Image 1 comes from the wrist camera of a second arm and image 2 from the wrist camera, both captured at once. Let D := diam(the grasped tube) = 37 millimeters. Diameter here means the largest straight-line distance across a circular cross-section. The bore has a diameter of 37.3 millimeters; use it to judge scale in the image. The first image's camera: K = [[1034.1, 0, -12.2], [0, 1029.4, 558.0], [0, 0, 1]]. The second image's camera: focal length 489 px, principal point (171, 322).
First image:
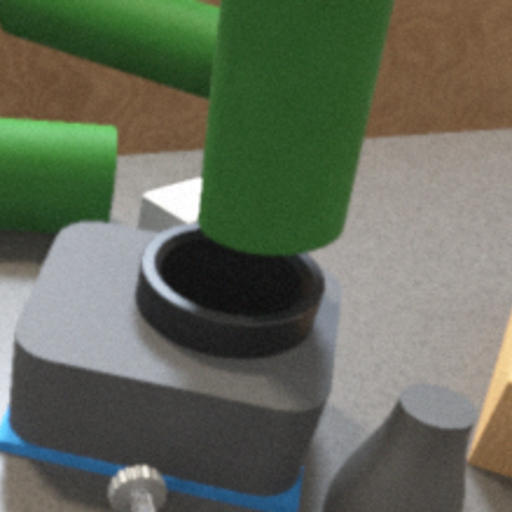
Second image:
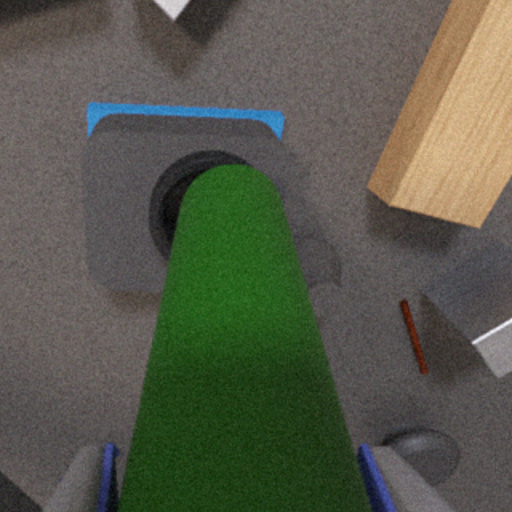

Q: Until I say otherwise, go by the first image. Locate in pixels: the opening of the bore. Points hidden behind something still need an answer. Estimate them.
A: (233, 269)
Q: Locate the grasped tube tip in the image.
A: (269, 219)
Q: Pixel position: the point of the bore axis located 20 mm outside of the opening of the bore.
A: (251, 198)
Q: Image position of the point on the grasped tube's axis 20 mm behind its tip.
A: (282, 141)
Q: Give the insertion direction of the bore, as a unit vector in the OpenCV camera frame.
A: [-0.05, 0.66, 0.75]
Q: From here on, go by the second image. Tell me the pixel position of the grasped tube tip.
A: (231, 216)
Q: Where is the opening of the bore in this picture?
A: (210, 221)
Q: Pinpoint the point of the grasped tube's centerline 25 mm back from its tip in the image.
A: (232, 245)
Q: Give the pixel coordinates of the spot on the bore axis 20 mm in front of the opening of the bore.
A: (214, 244)
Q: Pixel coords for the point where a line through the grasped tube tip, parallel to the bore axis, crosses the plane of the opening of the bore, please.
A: (227, 203)
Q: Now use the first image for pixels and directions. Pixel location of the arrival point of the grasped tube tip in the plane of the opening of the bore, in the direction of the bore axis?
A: (258, 259)
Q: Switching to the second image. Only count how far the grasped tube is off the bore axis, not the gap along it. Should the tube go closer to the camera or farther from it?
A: Farther
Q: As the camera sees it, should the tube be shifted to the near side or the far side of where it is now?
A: the far side
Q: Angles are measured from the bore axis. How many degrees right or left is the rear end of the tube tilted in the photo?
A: 4.8° left.
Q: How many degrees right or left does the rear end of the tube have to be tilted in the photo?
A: 4.8° right.
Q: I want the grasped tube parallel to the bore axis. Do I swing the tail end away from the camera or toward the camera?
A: away
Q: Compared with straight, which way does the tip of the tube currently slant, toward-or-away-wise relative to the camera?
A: Away from the camera
